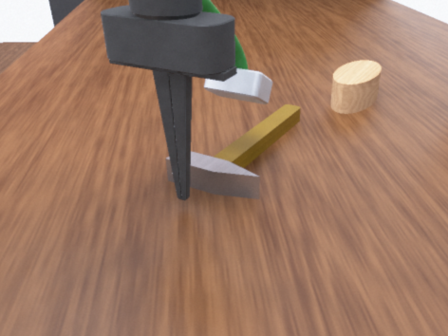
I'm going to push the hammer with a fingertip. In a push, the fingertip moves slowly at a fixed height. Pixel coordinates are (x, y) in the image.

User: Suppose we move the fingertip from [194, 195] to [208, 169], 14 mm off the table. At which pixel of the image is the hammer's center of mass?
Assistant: [214, 168]

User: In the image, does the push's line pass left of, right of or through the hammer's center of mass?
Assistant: Through it

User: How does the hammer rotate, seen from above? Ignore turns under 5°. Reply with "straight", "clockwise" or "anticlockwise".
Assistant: straight
